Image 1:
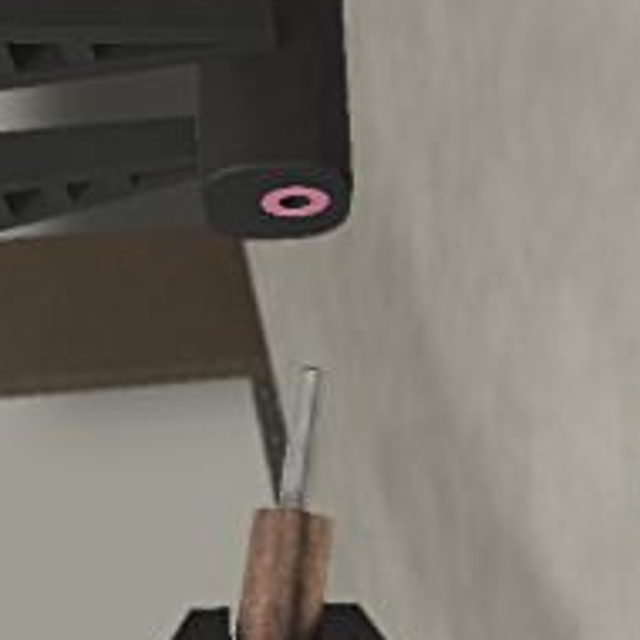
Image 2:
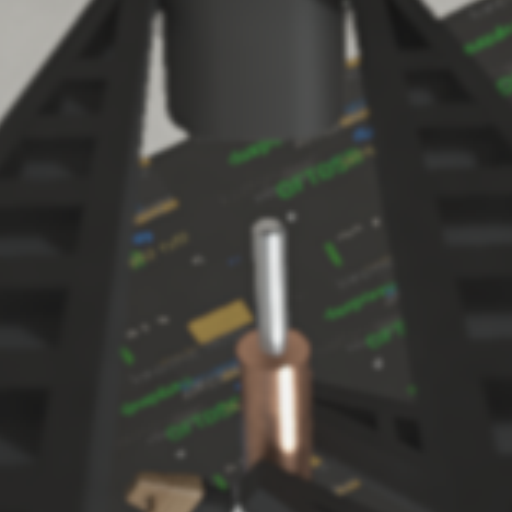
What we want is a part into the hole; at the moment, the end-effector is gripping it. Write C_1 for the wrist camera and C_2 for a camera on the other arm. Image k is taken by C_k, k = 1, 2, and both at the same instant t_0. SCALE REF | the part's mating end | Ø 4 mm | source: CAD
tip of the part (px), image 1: (314, 370)
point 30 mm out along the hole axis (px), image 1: (305, 435)
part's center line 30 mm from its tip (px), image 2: (276, 429)
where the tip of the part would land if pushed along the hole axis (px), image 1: (306, 201)

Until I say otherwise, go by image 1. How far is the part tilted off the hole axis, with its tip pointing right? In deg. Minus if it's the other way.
10

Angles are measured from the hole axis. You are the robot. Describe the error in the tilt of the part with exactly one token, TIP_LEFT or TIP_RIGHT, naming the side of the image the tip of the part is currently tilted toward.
TIP_RIGHT
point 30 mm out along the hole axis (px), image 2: (270, 281)
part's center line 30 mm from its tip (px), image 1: (279, 618)
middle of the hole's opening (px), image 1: (295, 201)
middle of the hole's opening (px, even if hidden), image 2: (264, 88)
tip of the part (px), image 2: (268, 225)
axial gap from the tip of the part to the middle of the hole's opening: 22 mm

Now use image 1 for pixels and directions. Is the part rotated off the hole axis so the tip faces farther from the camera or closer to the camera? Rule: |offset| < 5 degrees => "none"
none
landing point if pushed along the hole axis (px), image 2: (264, 82)
